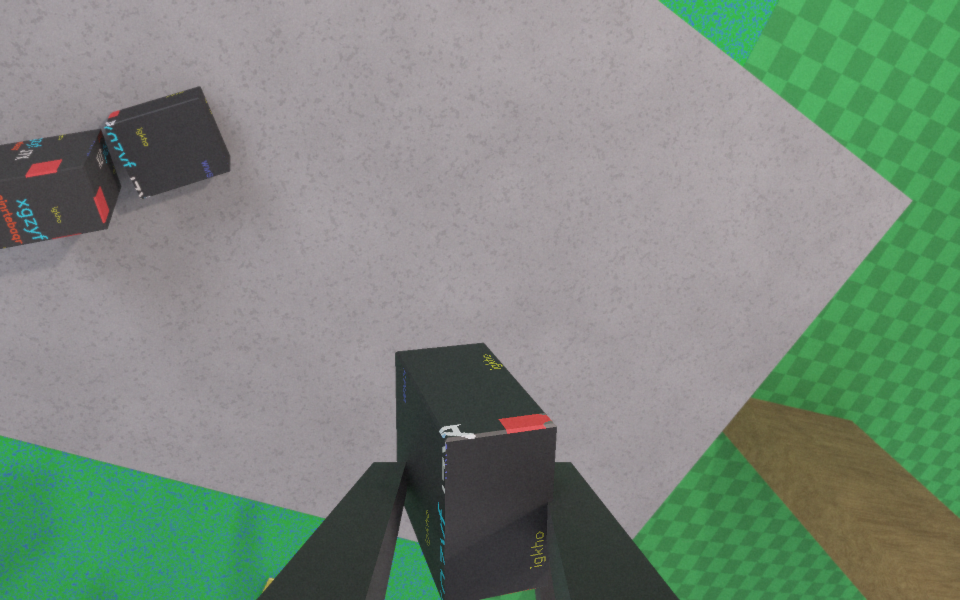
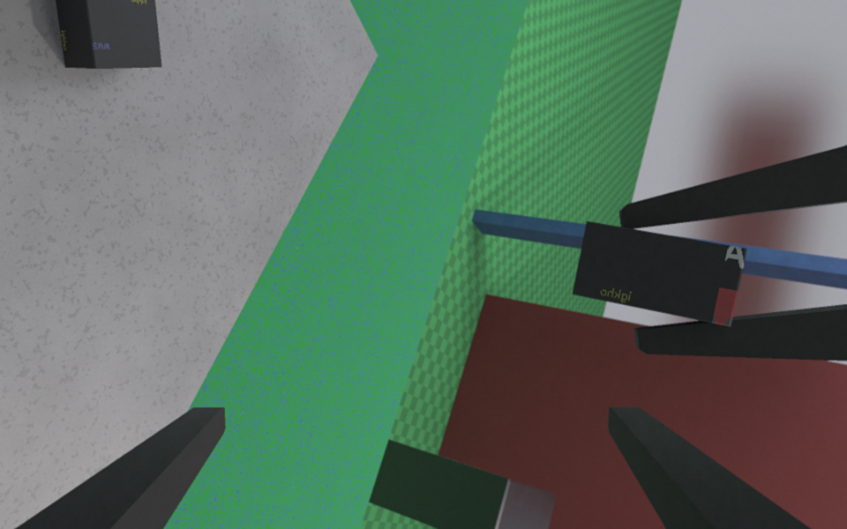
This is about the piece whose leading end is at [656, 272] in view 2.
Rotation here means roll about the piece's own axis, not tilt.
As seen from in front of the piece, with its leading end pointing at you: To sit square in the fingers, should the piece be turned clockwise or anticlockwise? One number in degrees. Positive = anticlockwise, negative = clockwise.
18
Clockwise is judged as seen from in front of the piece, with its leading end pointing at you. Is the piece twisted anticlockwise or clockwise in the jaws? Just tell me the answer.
clockwise
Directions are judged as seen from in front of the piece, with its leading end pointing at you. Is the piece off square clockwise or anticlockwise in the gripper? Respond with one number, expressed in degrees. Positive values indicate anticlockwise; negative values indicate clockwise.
-18
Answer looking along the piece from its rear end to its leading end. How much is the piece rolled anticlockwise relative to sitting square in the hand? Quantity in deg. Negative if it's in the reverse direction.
18
